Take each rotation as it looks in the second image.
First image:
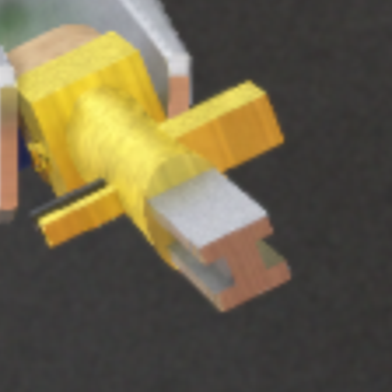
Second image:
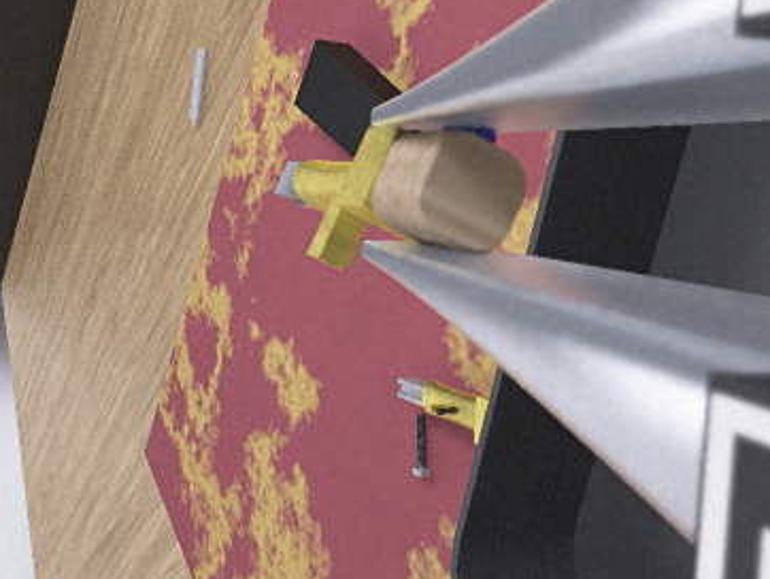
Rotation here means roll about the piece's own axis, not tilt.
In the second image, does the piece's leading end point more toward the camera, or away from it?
Away

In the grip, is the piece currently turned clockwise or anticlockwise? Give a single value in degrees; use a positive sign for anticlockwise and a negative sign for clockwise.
-22
